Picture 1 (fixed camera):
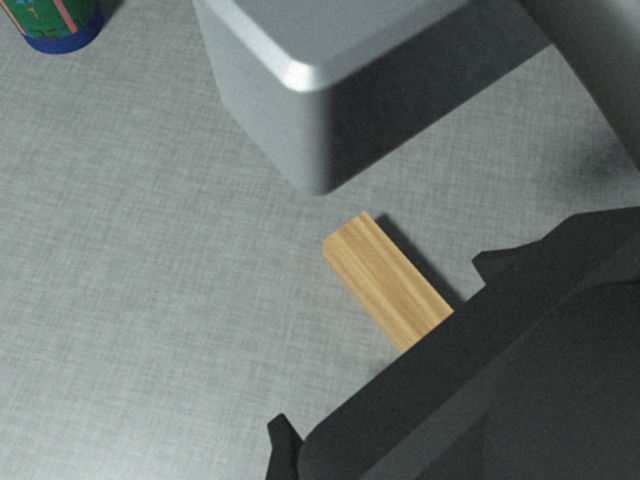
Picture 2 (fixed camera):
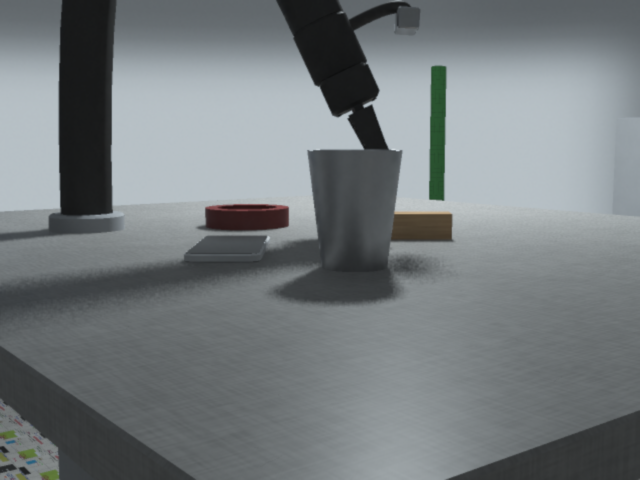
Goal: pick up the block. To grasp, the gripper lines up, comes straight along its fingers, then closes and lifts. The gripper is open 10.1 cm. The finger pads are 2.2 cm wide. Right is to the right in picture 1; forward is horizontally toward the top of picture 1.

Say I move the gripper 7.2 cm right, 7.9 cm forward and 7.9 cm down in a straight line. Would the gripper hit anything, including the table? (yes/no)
yes
